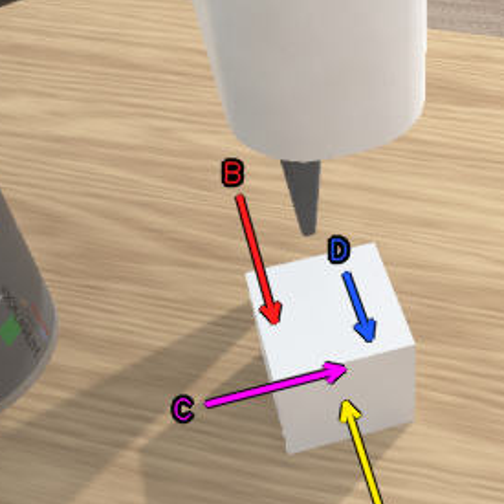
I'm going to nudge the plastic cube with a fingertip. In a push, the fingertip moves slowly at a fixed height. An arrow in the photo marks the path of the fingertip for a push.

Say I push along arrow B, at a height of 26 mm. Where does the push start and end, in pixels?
From (239, 197) to (274, 320)

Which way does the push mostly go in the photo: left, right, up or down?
down

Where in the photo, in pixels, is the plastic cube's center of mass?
(331, 348)

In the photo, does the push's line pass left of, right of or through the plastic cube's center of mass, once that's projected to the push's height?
Left of it

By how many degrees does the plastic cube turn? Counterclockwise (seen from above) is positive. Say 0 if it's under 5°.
19
